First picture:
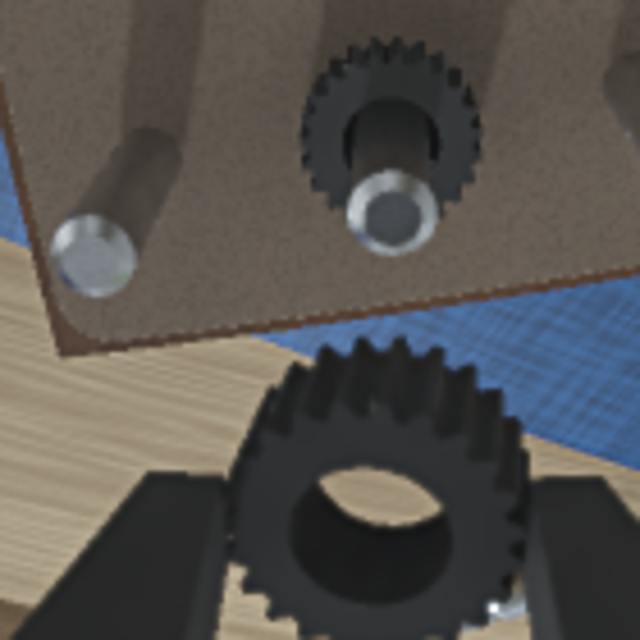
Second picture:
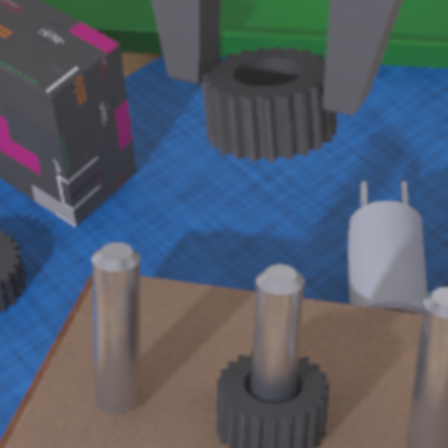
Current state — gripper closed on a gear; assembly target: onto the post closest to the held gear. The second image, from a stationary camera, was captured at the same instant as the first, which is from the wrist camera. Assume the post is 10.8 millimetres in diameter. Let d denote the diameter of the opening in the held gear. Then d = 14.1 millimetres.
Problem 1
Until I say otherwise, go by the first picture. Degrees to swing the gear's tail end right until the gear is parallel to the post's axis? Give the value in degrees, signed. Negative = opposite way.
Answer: 7.0

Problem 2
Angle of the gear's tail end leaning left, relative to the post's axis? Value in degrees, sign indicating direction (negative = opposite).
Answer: 7.0

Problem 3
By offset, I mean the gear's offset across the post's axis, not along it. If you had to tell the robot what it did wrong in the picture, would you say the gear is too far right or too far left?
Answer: I'd say it's too far left.

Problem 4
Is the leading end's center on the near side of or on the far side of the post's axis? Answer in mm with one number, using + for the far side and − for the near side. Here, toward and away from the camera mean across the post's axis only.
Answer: 10

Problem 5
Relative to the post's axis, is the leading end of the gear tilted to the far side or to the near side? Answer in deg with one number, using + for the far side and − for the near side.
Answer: 0.0
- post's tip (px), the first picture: [392, 218]
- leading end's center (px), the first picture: [388, 462]
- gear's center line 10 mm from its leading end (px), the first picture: [374, 519]
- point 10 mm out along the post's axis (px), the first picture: [393, 248]
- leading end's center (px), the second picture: [272, 131]
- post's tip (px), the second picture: [280, 273]
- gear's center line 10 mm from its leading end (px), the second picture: [269, 86]
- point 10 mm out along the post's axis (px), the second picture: [283, 236]
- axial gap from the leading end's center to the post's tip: 41 mm
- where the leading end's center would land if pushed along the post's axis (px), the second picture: [263, 297]
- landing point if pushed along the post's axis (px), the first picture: [386, 293]

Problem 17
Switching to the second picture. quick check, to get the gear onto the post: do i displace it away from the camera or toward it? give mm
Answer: away from the camera, 9 mm

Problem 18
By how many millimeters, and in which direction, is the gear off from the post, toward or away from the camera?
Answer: 9 mm toward the camera
